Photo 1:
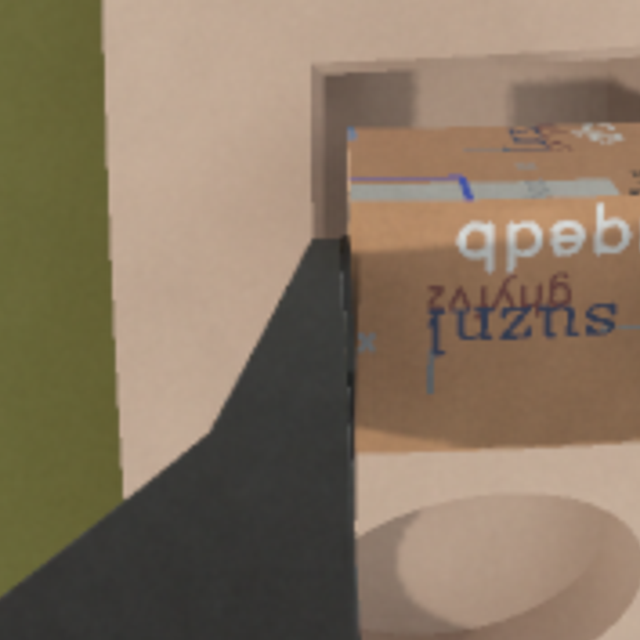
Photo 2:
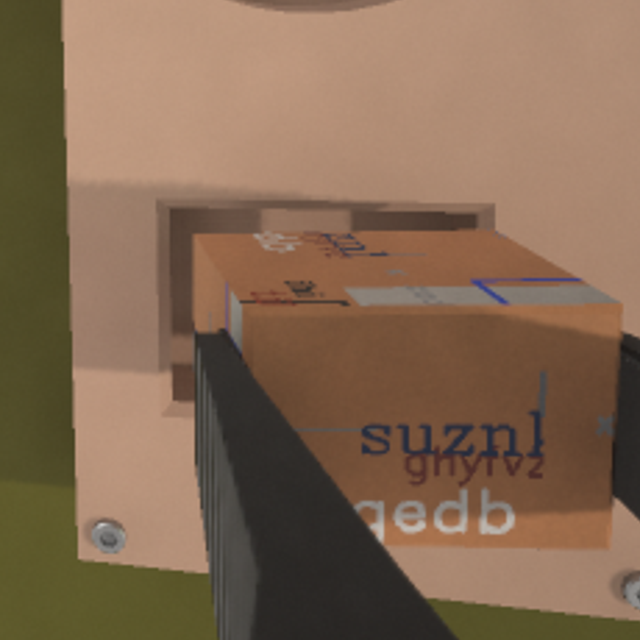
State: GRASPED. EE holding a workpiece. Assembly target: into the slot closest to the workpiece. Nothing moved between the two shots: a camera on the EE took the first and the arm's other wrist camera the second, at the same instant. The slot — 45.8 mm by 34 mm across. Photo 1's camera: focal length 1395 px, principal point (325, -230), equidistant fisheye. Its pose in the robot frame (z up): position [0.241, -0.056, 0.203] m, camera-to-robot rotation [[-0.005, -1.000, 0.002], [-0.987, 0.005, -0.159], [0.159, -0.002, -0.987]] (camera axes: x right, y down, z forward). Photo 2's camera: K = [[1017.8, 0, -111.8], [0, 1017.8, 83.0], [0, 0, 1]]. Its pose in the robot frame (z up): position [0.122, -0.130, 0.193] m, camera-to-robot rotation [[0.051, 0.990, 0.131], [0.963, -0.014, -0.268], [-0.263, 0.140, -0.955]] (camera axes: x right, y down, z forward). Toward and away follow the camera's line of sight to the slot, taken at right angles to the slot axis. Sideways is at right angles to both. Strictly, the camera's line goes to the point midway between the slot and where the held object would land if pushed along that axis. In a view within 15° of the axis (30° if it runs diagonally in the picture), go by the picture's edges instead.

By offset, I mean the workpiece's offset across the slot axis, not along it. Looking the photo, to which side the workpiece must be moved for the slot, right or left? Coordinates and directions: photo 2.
Left

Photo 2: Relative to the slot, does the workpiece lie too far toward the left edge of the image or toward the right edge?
It lies too far toward the right edge.
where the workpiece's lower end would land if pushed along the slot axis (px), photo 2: (326, 300)
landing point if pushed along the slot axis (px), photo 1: (483, 207)
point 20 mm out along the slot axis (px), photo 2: (338, 366)
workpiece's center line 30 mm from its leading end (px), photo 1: (543, 323)

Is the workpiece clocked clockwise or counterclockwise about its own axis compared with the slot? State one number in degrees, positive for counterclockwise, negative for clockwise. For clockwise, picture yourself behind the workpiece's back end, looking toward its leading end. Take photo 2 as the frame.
0
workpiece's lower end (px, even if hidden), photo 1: (508, 235)

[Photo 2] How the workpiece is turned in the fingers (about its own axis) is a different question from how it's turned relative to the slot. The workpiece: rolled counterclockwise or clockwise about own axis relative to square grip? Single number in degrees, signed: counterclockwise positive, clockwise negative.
0
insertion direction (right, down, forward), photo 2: [0.26, -0.14, 0.95]
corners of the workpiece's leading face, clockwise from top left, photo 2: (198, 237), (484, 233), (479, 420), (199, 418)

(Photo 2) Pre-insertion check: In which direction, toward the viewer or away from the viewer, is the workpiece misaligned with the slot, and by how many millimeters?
Toward the viewer, 2 mm
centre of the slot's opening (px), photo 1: (491, 188)

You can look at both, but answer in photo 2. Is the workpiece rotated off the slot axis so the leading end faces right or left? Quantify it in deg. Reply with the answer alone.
left, 9°

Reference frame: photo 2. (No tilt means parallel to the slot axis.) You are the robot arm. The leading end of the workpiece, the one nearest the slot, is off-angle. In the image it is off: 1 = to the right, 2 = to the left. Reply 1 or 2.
2
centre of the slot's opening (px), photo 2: (318, 316)
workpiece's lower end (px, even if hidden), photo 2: (338, 328)
